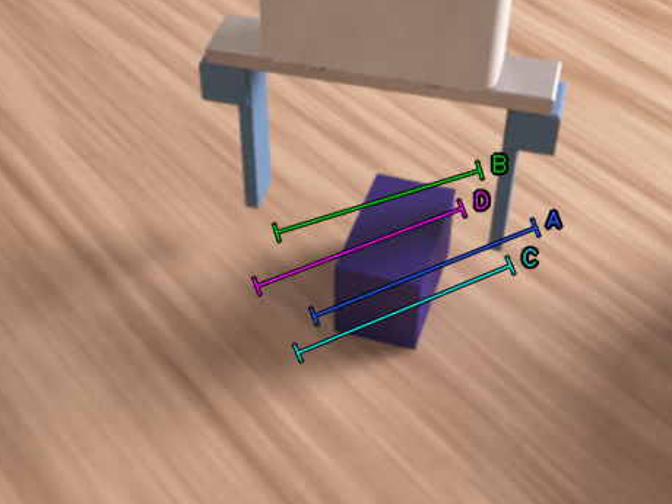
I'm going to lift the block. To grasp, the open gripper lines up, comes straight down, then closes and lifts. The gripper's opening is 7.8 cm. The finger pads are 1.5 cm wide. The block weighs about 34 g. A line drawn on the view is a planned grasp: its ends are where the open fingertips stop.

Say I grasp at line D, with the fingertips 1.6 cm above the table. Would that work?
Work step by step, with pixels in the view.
Open fingertips: (256, 286) and (462, 208)
Way in: clear.
The fingers overlap it by 1.3 cm from their tips.
Width at the pads: 4.1 cm
Once gripped, the pads press on it about 10° from head-on.
Weight: about 34 g
Center of mass: (395, 259), 1.0 cm horizontally from the middle of where it's gripped
The pads can hold that.
Answer: Yes
